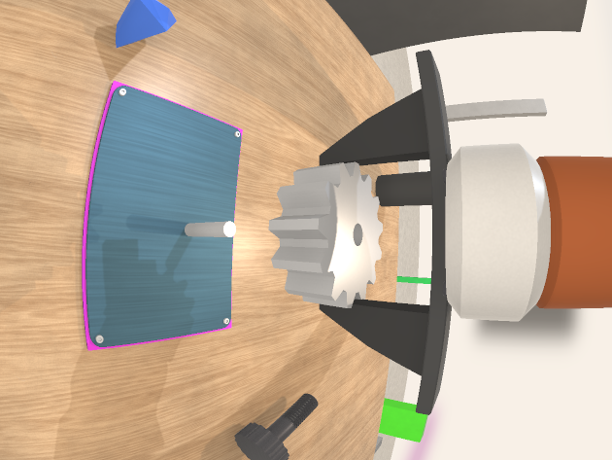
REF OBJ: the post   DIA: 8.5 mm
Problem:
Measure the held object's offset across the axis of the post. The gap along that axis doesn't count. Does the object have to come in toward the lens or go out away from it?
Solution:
in
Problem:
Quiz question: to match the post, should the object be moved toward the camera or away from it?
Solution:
Toward it
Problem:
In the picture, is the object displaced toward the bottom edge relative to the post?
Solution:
Yes
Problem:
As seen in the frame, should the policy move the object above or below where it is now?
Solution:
Above
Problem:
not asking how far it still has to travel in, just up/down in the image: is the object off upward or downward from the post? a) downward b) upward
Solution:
a
